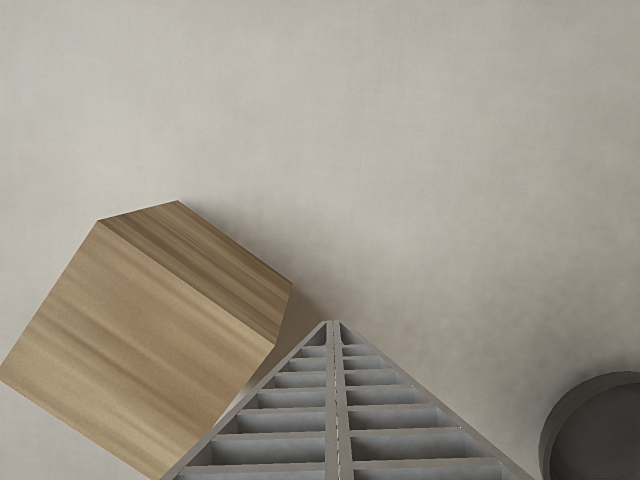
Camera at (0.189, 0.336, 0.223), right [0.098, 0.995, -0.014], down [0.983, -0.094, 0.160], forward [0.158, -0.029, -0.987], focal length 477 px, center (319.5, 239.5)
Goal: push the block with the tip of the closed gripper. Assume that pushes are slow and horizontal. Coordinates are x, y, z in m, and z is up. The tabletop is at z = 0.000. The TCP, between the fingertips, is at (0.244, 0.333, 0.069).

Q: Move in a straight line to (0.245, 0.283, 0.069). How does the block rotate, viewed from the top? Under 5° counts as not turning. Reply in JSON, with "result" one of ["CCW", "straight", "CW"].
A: {"result": "straight"}

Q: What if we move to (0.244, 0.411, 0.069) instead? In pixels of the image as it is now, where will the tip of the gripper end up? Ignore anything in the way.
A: (565, 307)

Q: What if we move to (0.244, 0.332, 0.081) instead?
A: (329, 342)

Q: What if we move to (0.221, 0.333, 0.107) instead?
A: (326, 293)
